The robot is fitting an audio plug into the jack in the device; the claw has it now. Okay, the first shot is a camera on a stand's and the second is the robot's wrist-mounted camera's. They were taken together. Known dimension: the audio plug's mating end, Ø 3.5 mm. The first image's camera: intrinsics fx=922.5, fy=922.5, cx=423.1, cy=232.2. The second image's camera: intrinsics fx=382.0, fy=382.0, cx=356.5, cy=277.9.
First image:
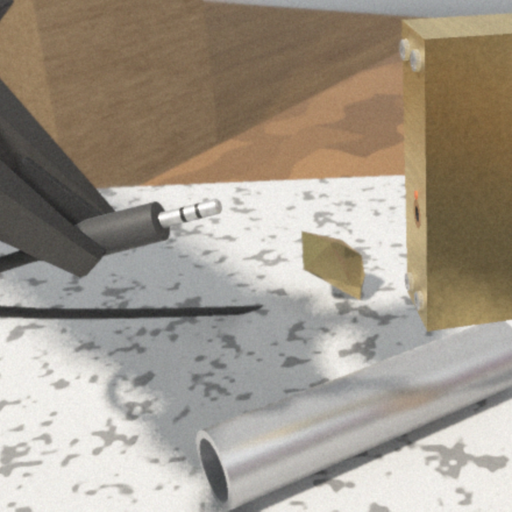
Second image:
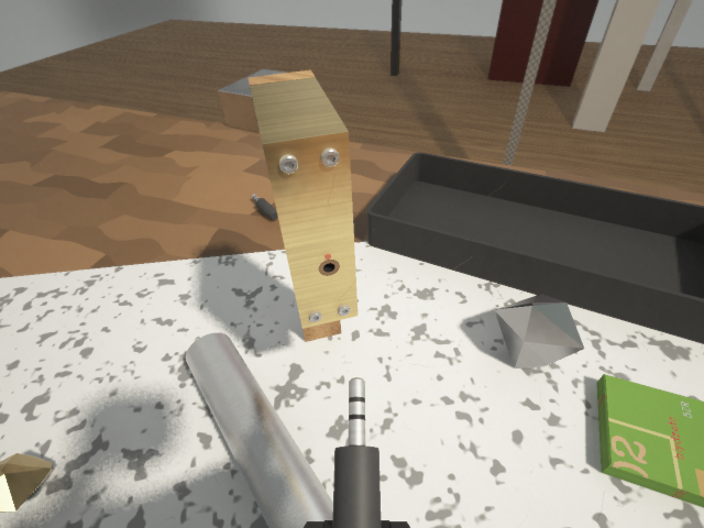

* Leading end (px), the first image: (220, 205)
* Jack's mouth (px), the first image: (417, 214)
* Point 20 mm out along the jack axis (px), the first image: (329, 223)
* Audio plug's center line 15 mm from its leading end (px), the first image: (156, 221)
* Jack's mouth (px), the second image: (329, 267)
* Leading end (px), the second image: (356, 379)
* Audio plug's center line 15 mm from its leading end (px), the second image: (356, 454)
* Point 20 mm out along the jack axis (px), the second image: (344, 315)
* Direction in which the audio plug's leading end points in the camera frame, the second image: [0.00, -0.86, 0.51]
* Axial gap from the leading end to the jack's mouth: 43.3 mm
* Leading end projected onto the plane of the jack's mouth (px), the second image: (318, 255)
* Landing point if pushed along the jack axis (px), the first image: (414, 186)

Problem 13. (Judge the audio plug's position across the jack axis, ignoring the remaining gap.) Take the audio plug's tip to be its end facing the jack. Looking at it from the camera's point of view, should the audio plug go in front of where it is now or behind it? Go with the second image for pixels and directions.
behind

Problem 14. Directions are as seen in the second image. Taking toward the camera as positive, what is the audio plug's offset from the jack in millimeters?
6.1 mm

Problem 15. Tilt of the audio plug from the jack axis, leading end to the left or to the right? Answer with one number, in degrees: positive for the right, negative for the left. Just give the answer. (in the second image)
17

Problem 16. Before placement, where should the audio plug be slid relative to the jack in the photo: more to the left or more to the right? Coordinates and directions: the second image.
It should be slid more to the right.

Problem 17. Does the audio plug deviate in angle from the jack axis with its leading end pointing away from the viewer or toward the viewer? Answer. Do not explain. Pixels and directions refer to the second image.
Toward

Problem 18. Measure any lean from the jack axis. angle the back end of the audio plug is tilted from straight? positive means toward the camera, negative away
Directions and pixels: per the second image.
-14°

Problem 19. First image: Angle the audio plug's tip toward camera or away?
away

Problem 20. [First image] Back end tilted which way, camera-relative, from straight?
Away from the camera.
